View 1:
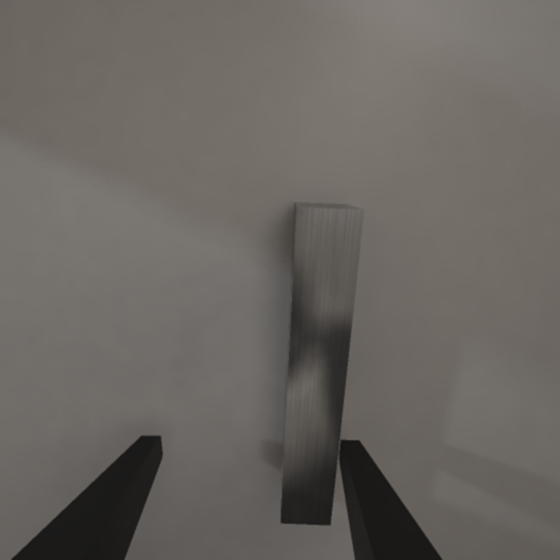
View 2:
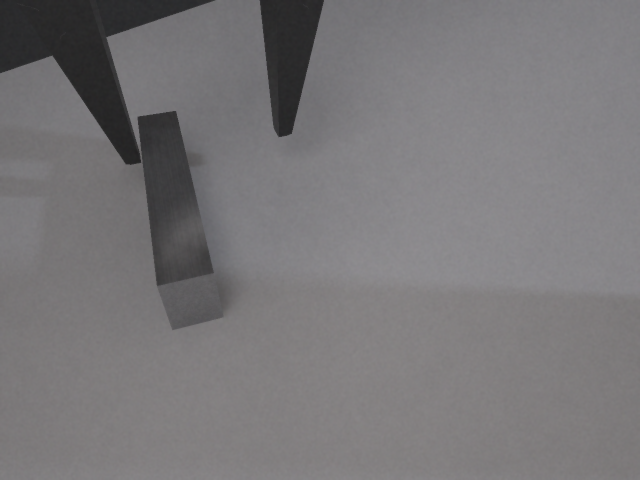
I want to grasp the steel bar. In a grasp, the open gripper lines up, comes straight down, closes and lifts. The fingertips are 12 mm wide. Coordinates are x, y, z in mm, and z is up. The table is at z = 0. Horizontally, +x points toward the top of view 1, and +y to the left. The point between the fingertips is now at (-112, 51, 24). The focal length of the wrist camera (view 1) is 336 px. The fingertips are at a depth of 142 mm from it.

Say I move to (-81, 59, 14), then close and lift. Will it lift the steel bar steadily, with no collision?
No
